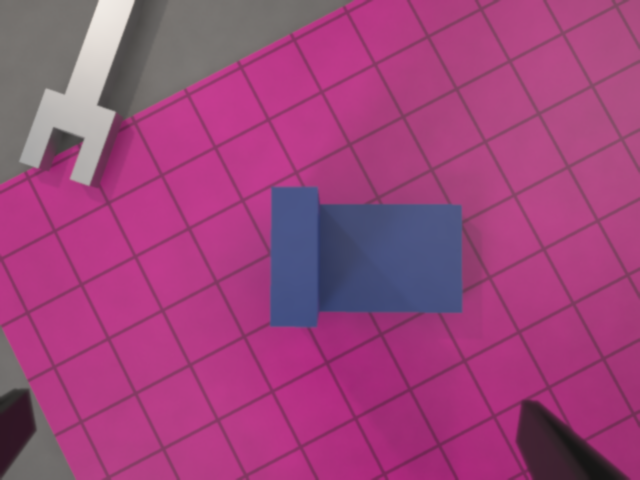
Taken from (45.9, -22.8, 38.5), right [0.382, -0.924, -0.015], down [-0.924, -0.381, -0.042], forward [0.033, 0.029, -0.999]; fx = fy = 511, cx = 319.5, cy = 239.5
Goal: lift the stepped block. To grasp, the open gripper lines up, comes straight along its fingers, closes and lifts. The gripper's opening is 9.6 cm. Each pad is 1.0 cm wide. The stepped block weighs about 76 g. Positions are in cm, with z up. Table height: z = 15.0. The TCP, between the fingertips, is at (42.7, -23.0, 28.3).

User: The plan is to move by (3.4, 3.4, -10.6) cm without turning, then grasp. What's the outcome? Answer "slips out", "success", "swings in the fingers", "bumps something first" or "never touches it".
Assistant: success

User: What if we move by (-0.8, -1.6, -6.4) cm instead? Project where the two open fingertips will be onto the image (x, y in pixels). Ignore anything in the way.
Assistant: (183, 395) and (481, 402)
